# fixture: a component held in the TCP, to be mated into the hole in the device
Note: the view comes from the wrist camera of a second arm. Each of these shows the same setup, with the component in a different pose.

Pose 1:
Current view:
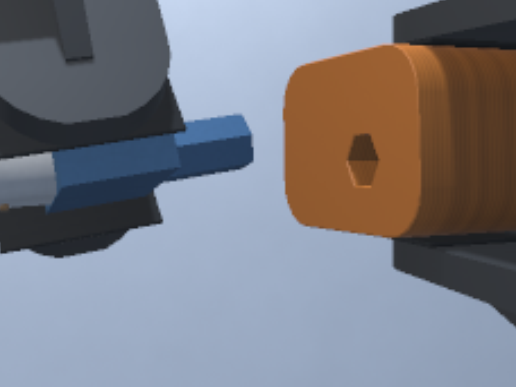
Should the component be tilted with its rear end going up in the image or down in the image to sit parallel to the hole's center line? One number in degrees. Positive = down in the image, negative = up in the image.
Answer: -8.3
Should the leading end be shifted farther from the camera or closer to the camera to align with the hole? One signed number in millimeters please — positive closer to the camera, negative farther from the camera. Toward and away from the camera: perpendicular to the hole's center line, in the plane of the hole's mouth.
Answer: 0
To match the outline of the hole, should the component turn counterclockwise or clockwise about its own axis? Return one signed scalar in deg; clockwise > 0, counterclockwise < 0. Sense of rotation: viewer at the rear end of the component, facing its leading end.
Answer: 12.1
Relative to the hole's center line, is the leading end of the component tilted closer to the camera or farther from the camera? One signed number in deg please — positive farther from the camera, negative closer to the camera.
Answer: -3.2
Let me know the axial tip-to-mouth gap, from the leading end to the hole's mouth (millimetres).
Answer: 17

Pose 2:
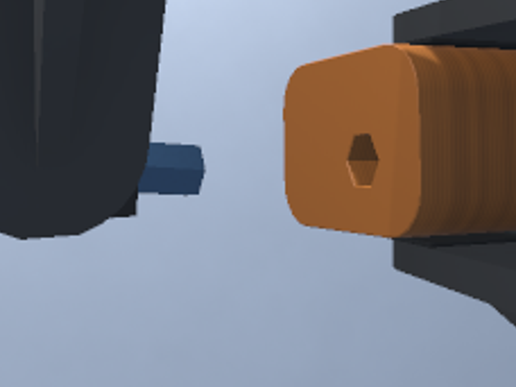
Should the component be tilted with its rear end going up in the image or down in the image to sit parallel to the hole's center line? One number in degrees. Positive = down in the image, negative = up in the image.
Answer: 4.1
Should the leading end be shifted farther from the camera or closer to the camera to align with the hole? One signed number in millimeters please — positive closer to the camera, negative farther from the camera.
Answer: 6
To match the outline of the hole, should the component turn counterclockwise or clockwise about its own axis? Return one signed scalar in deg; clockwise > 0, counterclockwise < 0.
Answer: 2.2
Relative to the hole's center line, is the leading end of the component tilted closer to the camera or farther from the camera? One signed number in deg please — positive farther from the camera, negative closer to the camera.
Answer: 4.2
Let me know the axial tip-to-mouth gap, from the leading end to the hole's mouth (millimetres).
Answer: 22

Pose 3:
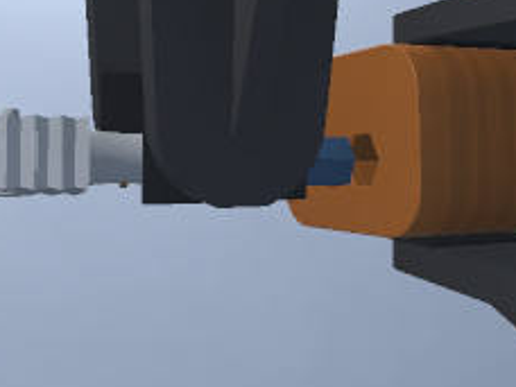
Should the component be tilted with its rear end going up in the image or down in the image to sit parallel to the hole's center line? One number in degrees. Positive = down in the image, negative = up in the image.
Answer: 1.6
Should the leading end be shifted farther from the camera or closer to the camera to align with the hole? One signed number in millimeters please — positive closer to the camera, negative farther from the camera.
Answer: 2
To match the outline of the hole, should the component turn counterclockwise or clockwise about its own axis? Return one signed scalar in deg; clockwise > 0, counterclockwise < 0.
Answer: 4.9
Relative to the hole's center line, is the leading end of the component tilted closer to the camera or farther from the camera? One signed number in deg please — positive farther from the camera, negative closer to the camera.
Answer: -6.0
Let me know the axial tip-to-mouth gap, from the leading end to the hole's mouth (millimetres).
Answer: 2

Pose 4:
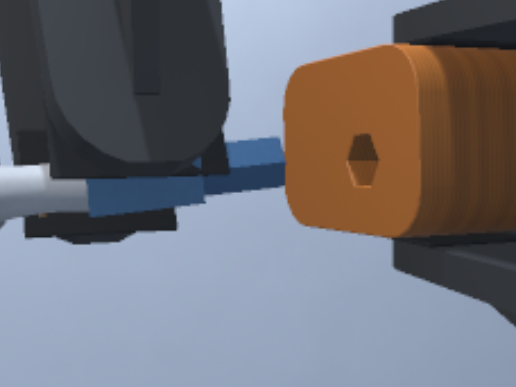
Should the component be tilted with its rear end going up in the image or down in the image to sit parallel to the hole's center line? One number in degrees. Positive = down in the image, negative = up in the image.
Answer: -5.4
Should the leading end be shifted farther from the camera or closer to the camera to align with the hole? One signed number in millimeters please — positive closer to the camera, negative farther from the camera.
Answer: 0
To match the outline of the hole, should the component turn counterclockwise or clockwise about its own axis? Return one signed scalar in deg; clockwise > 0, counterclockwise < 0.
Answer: -0.1
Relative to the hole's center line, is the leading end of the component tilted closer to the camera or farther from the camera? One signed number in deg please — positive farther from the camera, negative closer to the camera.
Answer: -12.1
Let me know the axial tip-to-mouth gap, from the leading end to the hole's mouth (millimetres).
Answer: 12

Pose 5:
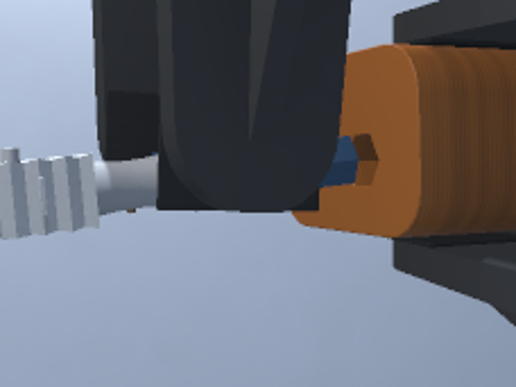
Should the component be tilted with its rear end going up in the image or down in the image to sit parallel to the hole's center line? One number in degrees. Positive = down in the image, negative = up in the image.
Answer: -5.0
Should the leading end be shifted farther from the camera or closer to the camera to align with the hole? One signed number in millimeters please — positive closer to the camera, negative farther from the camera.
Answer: 1
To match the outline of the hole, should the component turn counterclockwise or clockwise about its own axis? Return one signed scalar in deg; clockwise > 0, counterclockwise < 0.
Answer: 0.0
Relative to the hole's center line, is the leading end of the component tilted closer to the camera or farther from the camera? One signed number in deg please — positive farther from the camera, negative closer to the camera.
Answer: -4.3
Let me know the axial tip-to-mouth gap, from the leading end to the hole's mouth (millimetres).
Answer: 2

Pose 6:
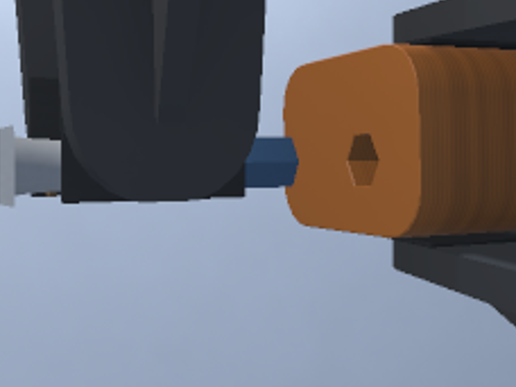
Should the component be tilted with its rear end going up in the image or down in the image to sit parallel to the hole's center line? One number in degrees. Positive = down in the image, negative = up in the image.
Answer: 0.0
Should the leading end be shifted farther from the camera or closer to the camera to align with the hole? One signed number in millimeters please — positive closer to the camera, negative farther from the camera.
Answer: 0
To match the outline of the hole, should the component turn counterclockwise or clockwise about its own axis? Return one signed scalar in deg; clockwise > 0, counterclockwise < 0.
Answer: 0.0
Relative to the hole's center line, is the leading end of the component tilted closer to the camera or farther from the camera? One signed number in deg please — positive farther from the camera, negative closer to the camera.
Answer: 0.0
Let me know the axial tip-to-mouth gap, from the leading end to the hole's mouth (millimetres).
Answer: 11
